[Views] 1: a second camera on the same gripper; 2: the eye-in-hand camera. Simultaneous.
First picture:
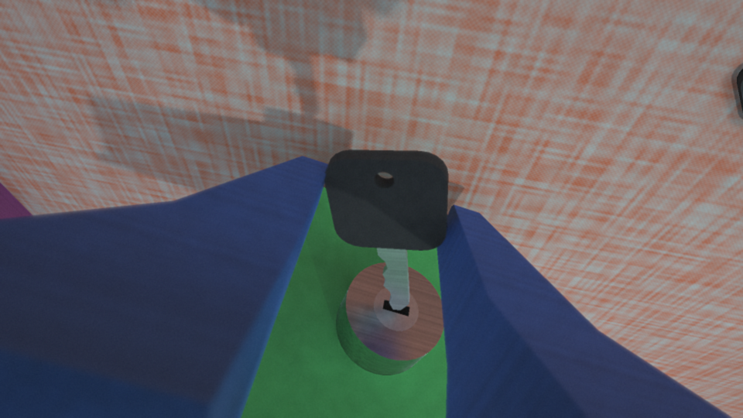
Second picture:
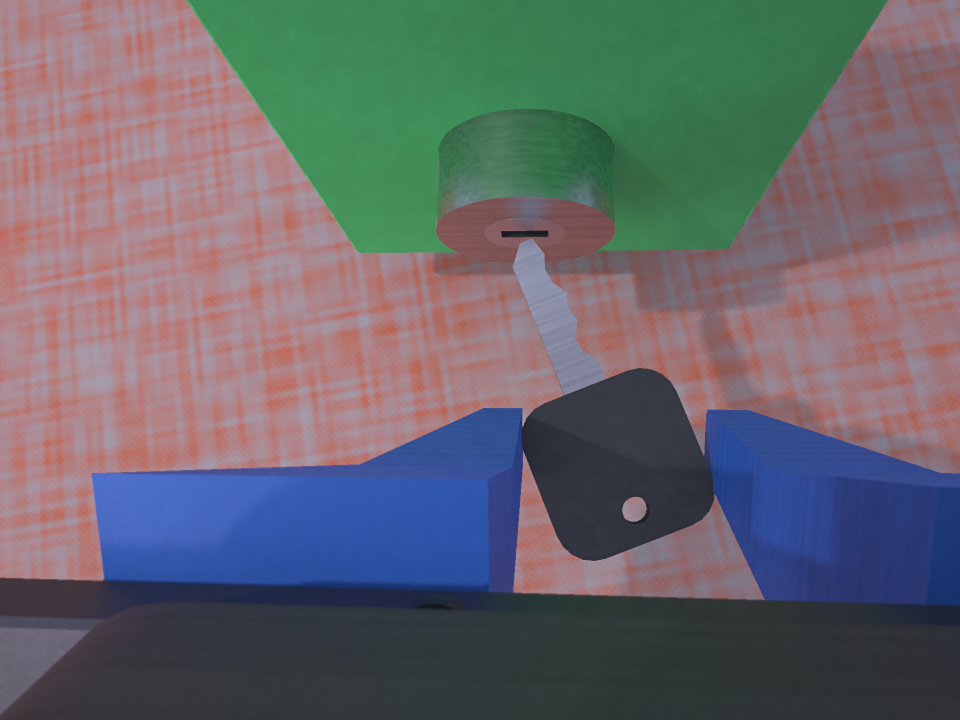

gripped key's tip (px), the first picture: x=397, y=306
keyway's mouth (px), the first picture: x=396, y=308
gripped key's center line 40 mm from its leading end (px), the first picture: x=386, y=191
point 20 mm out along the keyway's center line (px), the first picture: x=422, y=274
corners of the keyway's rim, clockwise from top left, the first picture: x=384, y=299, x=409, y=307, x=408, y=316, x=382, y=308
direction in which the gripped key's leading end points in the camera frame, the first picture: [0.10, 0.74, 0.66]
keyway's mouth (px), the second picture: x=524, y=233
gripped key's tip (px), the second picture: x=526, y=242
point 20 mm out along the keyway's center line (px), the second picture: x=523, y=357
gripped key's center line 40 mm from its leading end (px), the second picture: x=623, y=482
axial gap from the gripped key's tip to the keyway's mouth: 0.0015 m
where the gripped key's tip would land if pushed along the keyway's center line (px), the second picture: x=526, y=233
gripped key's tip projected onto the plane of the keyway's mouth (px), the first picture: x=395, y=308

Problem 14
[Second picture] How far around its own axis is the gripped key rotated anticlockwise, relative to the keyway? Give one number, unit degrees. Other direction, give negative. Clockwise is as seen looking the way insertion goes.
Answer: 0

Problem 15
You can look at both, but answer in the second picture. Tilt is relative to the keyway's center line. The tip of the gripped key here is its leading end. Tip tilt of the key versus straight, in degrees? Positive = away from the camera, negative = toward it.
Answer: -7°

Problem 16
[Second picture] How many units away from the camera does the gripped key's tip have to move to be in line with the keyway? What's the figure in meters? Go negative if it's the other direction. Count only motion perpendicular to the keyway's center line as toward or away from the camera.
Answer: +0.0002

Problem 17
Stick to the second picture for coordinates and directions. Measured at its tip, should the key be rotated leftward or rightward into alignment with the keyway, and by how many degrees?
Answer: Rightward, 22°

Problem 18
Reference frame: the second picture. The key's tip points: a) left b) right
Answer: a

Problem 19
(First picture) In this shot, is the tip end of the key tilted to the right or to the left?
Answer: It's tilted to the right.

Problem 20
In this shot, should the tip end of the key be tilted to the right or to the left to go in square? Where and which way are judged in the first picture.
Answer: It should be tilted to the left.
